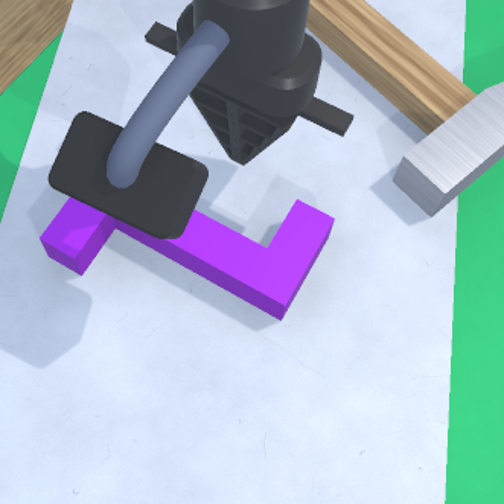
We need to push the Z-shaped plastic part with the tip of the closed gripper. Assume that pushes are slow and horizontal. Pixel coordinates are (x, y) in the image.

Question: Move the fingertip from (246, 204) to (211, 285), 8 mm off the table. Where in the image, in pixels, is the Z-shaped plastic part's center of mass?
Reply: (188, 237)

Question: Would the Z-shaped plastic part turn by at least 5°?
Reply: Yes
